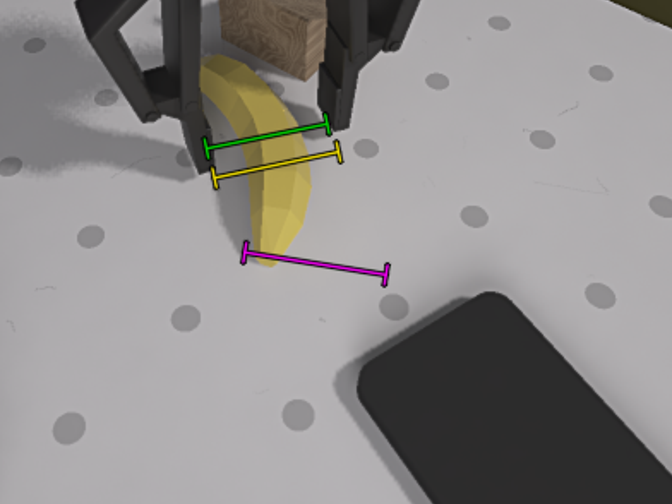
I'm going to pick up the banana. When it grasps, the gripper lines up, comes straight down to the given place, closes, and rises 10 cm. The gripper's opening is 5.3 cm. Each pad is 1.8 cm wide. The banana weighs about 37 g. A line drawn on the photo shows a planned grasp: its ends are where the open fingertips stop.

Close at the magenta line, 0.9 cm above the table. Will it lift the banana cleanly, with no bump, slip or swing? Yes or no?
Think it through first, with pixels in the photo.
Open fingertips: [244, 252] and [385, 274]
Way in: clear.
The fingers overlap it by 0.4 cm from their tips.
They only catch its edge, so the first finger pushes it aside.
Answer: No
